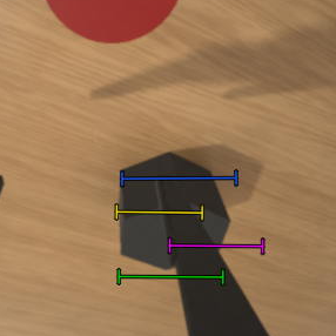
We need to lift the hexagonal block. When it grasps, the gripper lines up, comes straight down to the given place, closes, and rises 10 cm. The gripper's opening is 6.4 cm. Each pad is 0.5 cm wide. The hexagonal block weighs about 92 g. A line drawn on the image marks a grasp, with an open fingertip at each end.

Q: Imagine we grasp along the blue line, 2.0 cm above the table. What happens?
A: It slips out as the fingers close.
